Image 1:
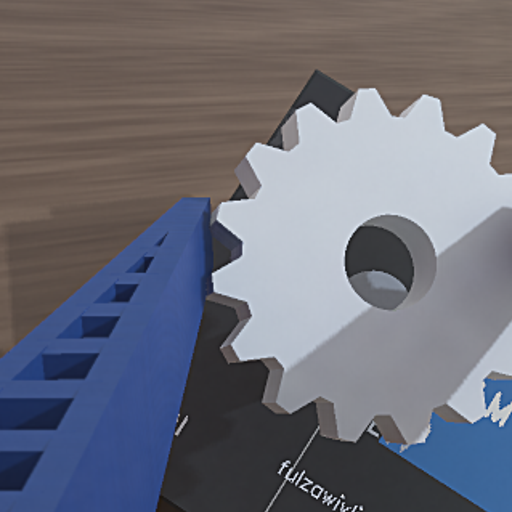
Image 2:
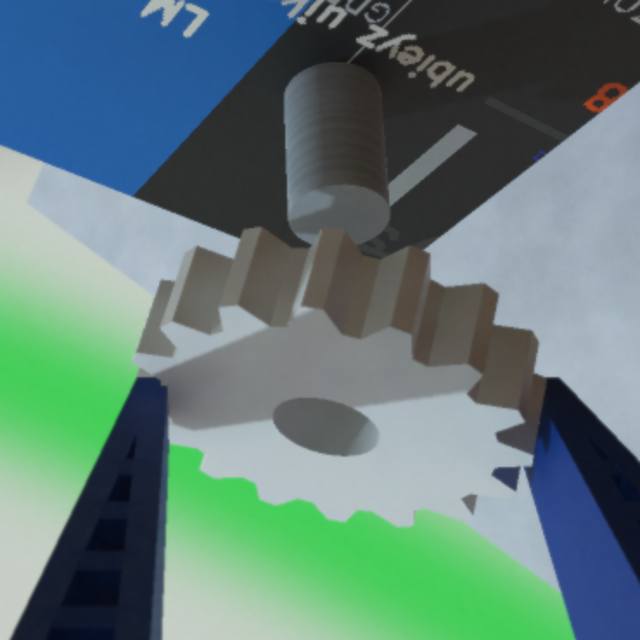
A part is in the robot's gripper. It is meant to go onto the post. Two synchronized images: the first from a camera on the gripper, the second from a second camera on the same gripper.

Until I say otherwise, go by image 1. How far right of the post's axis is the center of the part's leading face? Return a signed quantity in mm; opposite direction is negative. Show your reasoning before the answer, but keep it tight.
Leading end at (370, 270), post at (372, 311)
Gap along the axis ≈ 17.9 mm
Pushed straight on, it lands at (370, 282)
Its miss has a component of 1.9 px left
Scale that way ≈ 6.12 px/mm
Offset = 1.9 / 6.12 = 0.3 mm
Final answer: -0.3
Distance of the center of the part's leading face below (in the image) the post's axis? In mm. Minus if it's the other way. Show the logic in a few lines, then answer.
Leading end at (370, 270), post at (372, 311)
Gap along the axis ≈ 17.9 mm
Pushed straight on, it lands at (370, 282)
Its miss has a component of 29.0 px up in the image
Scale that way ≈ 6.13 px/mm
Offset = 29.0 / 6.13 = 4.7 mm
Final answer: -4.7
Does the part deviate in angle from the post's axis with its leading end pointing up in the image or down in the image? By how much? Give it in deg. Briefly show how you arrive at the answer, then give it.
Leading end at (370, 270)
10 mm back along its center line: (389, 262)
If it were straight, that would be at (370, 262)
The difference has a component of 0.2 px up in the image
At about 7.08 px/mm, that's 0.2 / 7.08 = 0.0 mm
Its back end leans asin(0.0 / 10) = 0° that way
Final answer: 0°
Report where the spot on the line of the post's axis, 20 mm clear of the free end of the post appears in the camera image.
(372, 301)
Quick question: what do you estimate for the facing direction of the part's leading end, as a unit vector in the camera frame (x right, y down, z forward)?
[-0.27, 0.18, 0.95]
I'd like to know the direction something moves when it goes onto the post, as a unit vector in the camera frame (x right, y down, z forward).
[-0.01, 0.19, 0.98]
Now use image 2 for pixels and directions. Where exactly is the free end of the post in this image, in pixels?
(339, 217)
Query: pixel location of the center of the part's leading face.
(344, 353)
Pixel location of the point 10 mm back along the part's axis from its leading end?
(327, 420)
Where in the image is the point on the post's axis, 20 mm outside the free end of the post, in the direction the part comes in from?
(346, 347)
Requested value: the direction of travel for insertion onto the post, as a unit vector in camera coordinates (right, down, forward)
[0.00, -0.88, 0.47]
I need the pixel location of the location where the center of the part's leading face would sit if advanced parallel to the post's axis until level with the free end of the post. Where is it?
(338, 239)
